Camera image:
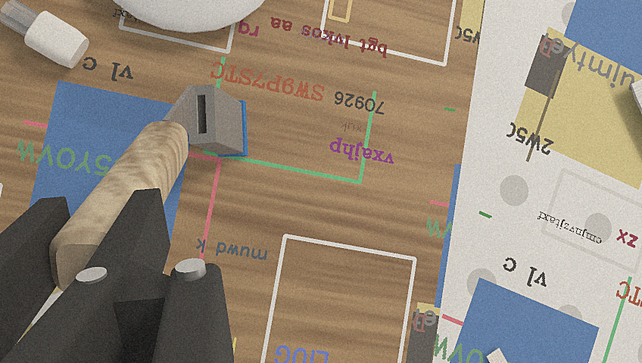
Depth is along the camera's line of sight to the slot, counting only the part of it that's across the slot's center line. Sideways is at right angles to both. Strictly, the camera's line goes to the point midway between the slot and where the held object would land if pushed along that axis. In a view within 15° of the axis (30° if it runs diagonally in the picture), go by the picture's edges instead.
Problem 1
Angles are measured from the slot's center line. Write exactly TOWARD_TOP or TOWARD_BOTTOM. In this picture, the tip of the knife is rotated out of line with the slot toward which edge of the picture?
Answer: TOWARD_TOP

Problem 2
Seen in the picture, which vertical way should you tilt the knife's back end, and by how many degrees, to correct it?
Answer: Up, 16°

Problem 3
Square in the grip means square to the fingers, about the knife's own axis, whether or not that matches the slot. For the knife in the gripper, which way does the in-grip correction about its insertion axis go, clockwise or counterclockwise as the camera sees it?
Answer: counterclockwise

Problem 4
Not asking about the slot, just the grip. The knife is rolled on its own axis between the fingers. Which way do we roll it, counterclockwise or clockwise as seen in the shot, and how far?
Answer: Counterclockwise, 7°

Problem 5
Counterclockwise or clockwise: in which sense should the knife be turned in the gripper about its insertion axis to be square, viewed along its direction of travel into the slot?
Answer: Counterclockwise

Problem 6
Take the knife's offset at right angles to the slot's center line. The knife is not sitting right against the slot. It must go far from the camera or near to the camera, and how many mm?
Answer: Near to the camera, by 2.3 mm.

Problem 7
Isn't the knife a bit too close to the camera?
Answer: No

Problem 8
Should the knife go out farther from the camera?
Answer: No

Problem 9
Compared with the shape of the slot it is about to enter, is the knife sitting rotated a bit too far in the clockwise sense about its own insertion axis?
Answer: Yes

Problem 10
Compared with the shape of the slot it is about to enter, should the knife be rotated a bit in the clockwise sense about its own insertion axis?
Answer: No

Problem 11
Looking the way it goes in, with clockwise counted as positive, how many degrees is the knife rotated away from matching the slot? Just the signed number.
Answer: +7

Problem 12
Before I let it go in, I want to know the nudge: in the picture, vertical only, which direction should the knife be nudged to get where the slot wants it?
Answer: Down

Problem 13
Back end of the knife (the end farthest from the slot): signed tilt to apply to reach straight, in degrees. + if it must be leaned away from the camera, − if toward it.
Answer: 23°

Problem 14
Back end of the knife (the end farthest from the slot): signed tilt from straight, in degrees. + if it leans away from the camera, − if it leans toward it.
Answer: -23°

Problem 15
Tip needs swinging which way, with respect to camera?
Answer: Toward the camera.
